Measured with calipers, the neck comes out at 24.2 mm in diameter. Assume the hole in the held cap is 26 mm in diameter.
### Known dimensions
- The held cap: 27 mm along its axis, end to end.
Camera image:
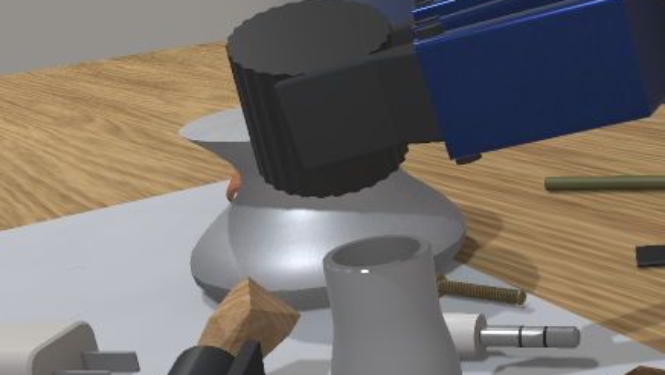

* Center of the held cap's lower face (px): (333, 153)
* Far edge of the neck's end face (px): (373, 236)
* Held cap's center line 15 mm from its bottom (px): (320, 91)
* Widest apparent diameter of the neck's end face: 106 px
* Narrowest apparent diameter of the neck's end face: 31 px
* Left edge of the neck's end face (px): (324, 259)
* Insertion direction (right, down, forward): [0.10, 0.94, 0.32]
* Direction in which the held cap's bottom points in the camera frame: [0.04, 0.77, 0.64]
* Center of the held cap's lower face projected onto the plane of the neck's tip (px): (351, 260)
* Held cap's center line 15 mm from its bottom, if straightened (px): (321, 82)
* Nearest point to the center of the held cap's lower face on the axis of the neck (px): (360, 146)
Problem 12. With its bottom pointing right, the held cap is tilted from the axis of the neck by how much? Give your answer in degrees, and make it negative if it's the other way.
1
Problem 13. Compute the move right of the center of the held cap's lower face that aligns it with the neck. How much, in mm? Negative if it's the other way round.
5.7
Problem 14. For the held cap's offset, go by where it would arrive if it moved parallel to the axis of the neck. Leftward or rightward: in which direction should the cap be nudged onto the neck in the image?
Rightward
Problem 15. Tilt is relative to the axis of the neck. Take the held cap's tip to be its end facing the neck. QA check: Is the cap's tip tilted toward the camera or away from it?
The tip is tilted 21° away from the camera.
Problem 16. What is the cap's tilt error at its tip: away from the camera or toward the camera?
The tip is off by 21° away from the camera.
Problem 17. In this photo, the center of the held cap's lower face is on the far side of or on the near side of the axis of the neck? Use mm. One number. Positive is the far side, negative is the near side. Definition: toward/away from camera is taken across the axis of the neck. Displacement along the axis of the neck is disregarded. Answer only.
-3.6
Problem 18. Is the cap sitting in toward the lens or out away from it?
in
